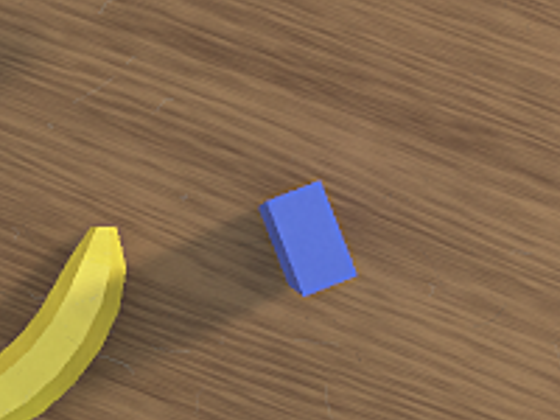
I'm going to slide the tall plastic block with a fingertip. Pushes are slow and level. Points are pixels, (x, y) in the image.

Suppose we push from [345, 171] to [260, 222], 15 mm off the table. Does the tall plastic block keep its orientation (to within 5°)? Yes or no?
No
